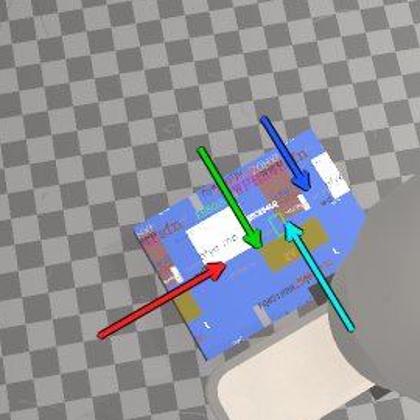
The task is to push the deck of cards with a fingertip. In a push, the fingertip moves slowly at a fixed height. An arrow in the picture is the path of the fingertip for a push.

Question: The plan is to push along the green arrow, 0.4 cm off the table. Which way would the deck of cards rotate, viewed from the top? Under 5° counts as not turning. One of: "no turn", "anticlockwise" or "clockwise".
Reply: no turn
